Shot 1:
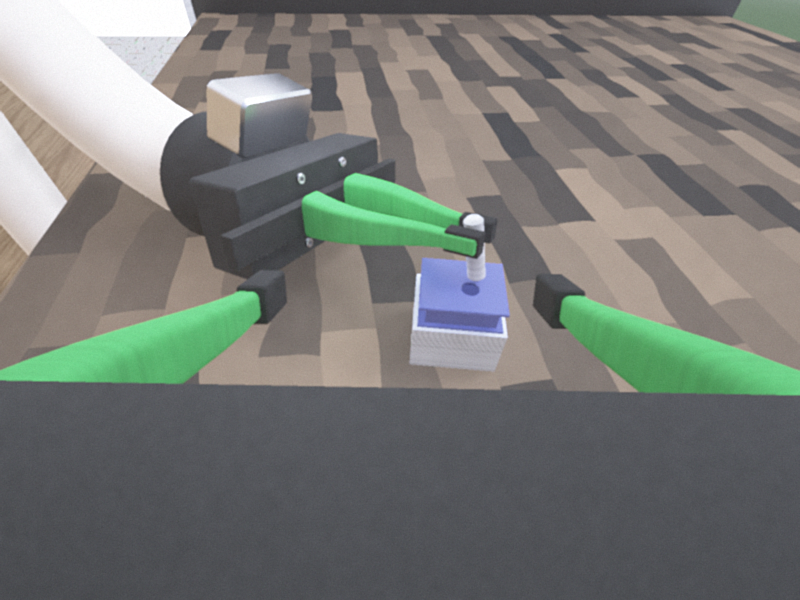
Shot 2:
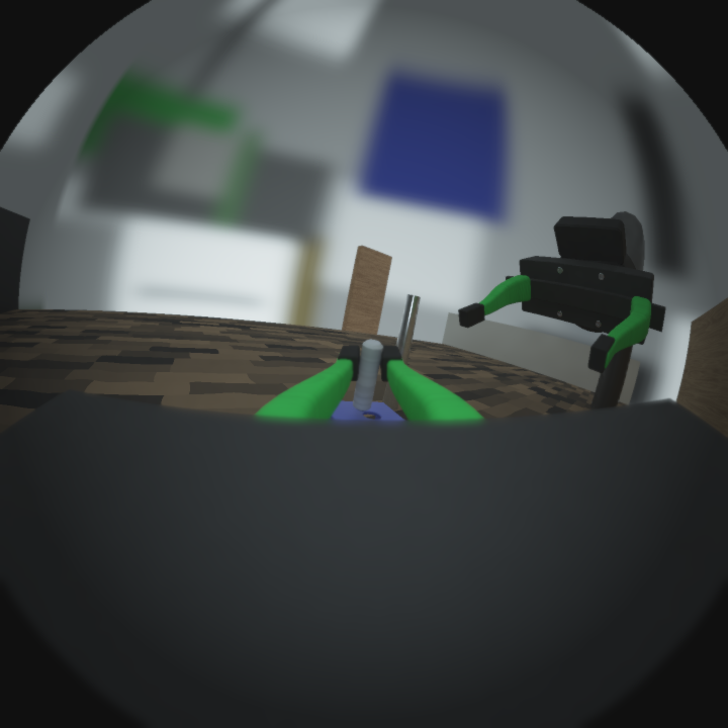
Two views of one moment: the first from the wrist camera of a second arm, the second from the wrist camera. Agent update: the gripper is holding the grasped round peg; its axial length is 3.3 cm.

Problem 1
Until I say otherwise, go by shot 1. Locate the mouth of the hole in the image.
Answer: (470, 288)
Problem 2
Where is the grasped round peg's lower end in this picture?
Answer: (476, 278)
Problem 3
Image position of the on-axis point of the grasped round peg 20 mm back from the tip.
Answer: (474, 243)
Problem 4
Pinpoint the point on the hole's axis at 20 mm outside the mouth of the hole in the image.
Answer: (478, 257)
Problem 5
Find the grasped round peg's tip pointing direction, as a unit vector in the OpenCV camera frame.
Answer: [0.16, 0.77, 0.62]
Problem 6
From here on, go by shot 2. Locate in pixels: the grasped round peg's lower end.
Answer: (361, 407)
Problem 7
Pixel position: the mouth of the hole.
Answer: (372, 415)
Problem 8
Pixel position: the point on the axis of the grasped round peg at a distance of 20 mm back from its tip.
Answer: (368, 370)
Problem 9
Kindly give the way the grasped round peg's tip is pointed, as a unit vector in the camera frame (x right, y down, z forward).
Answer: [-0.16, 0.89, 0.43]
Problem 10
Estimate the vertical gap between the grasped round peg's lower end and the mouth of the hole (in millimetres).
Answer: 3
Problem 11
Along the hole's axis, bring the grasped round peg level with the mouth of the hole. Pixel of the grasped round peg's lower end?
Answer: (360, 412)
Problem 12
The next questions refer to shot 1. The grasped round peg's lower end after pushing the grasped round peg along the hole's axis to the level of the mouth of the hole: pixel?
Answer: (475, 281)
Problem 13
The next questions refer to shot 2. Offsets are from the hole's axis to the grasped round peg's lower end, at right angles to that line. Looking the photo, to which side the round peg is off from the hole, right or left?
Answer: Left
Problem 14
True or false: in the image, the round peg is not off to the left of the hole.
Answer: False
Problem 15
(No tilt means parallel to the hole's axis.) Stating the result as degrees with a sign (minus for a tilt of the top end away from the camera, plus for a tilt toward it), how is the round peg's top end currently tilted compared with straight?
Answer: +14°
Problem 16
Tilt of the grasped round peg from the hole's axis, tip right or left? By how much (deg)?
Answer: 0°
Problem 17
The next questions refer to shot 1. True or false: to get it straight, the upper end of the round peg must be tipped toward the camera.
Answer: True
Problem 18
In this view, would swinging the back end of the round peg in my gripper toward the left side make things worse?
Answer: Yes
